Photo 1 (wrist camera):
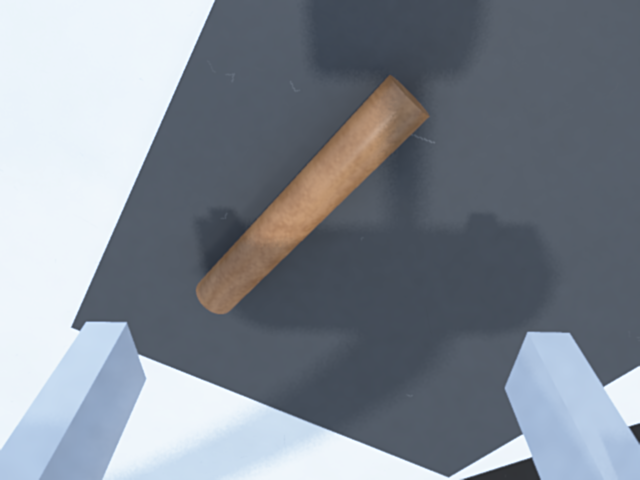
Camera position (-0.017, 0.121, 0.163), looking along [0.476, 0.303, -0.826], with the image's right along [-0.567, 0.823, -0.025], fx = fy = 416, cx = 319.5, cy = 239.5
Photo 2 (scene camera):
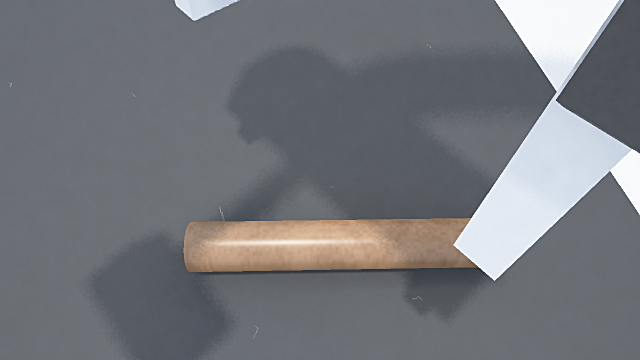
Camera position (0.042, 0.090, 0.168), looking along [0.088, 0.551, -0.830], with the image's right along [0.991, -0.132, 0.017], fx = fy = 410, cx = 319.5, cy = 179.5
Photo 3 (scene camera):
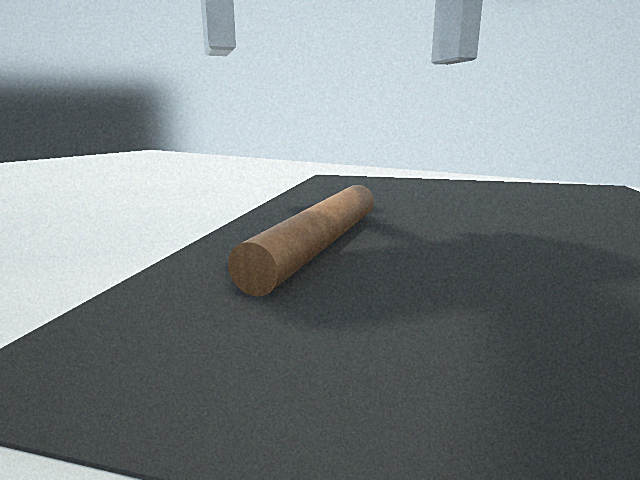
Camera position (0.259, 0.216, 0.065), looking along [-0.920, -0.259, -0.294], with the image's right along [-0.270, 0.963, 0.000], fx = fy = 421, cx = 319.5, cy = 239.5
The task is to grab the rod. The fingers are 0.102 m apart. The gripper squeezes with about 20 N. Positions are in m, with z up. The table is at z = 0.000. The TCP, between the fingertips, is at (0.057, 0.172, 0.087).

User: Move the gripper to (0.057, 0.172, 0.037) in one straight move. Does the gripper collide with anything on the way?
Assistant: No

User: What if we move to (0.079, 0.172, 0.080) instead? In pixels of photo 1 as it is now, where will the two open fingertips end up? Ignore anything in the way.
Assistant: (122, 368) and (448, 376)

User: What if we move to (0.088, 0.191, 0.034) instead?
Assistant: (204, 309) and (442, 314)

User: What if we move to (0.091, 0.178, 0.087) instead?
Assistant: (121, 415) and (444, 424)

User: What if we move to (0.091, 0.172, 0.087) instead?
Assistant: (100, 408) and (427, 416)
